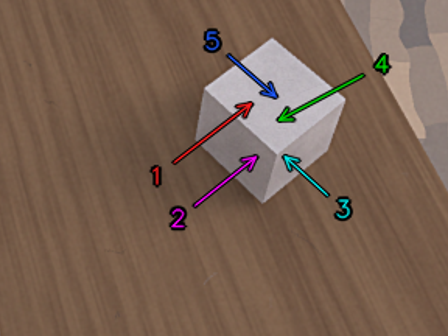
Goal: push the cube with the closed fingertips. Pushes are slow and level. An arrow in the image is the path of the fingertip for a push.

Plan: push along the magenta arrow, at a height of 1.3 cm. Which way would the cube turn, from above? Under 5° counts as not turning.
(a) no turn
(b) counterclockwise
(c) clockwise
b
